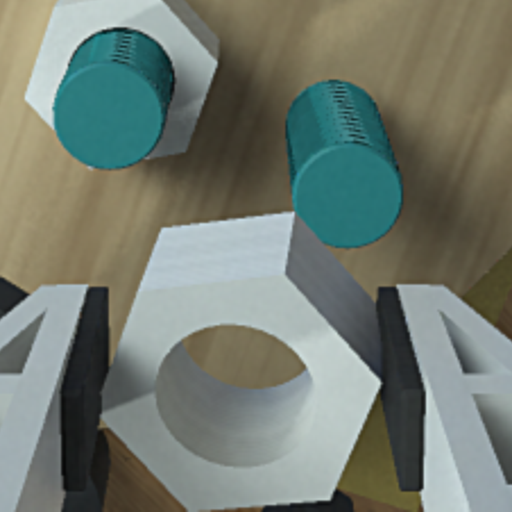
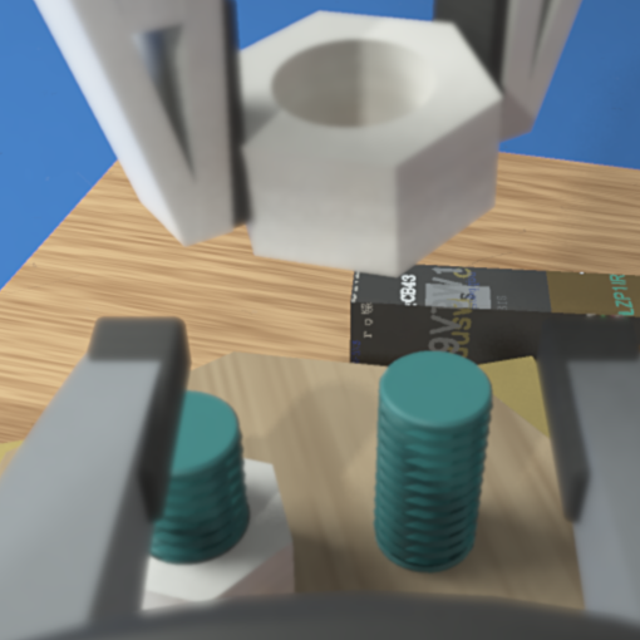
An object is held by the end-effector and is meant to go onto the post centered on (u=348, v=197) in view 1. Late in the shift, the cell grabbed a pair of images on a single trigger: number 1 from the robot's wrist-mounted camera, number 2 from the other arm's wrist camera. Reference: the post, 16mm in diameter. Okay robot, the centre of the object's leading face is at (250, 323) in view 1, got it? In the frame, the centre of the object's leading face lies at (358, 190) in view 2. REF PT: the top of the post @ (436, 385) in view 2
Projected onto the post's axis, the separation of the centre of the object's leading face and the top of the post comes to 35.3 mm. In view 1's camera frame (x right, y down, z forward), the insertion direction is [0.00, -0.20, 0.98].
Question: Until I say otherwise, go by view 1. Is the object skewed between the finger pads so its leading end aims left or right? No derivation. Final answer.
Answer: right

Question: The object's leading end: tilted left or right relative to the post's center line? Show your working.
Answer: Leading end at (250, 323)
10 mm back along its center line: (239, 376)
If it were straight, that would be at (250, 370)
The difference has a component of 11.9 px left
At about 9.7 px/mm, that's 11.9 / 9.7 = 1.2 mm
Its rear end leans asin(1.2 / 10) = 7° that way, so its leading end points right
Final answer: right

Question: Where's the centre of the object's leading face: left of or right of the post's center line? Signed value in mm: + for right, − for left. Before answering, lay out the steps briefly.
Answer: Leading end at (250, 323), post at (348, 197)
Gap along the axis ≈ 35.3 mm
Pushed straight on, it lands at (248, 201)
Its miss has a component of 99.6 px left
Scale that way ≈ 7.25 px/mm
Offset = 99.6 / 7.25 = 13.7 mm
Final answer: -13.7

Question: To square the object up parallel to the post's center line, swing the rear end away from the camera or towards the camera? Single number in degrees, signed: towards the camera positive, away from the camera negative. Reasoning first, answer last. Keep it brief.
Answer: Leading end at (250, 323)
10 mm back along its center line: (239, 376)
If it were straight, that would be at (250, 370)
The difference has a component of 5.1 px away from the camera
At about 8.95 px/mm, that's 5.1 / 8.95 = 0.6 mm
Its rear end leans asin(0.6 / 10) = 3° that way, so its leading end points towards the camera
Final answer: 3
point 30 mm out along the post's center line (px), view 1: (369, 297)
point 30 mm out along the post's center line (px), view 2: (452, 195)
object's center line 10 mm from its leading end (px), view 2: (354, 111)
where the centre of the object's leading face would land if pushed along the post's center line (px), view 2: (354, 426)

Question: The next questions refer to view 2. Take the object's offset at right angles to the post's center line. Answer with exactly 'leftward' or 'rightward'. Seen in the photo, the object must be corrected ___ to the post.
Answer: rightward

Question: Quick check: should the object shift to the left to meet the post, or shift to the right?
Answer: It should shift to the right.

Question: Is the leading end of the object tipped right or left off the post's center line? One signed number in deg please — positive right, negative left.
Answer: 3

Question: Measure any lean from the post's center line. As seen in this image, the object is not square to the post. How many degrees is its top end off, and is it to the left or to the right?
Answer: 3 degrees, to the left
